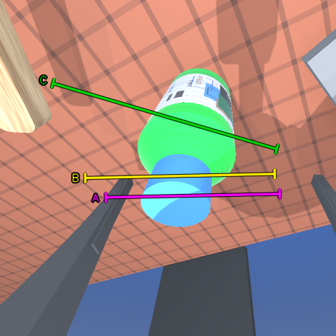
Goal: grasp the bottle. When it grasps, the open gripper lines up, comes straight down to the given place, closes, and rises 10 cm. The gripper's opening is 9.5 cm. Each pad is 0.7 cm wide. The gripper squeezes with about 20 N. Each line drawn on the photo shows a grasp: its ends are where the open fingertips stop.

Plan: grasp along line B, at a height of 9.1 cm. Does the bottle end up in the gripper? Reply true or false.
true
